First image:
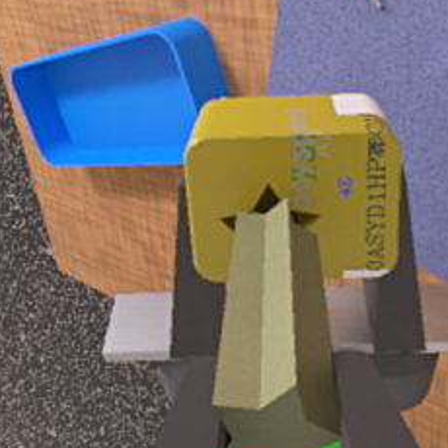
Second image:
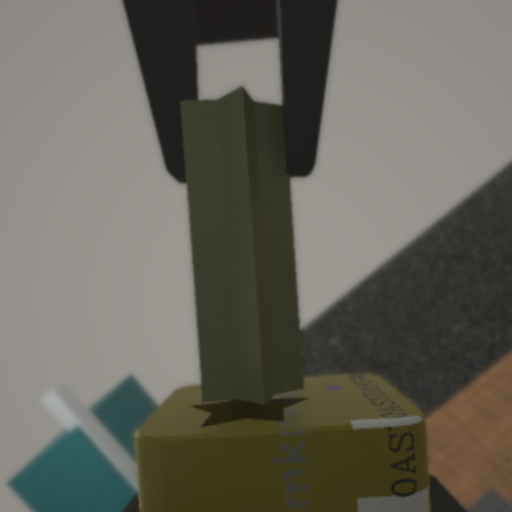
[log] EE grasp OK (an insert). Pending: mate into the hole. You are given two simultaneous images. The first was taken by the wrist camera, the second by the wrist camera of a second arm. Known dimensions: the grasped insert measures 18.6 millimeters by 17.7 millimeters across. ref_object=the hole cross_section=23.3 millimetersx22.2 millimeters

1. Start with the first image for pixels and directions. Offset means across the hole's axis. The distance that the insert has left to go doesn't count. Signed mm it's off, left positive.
-0.7 mm
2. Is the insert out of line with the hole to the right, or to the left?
right
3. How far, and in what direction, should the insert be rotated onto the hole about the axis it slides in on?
20 degrees counterclockwise
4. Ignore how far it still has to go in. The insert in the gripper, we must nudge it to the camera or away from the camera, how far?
Away from the camera, 0.8 mm.
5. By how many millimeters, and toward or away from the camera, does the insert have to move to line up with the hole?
0.8 mm away from the camera.
